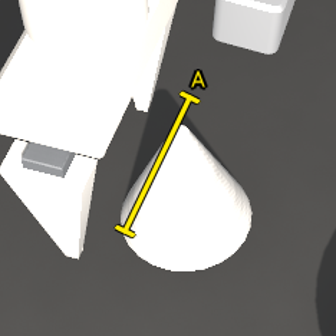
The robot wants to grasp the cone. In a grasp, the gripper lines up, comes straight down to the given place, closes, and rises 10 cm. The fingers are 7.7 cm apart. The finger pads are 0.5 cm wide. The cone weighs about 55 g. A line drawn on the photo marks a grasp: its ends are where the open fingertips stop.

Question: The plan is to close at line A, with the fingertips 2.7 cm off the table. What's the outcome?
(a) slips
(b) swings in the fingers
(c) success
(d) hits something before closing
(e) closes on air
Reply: a
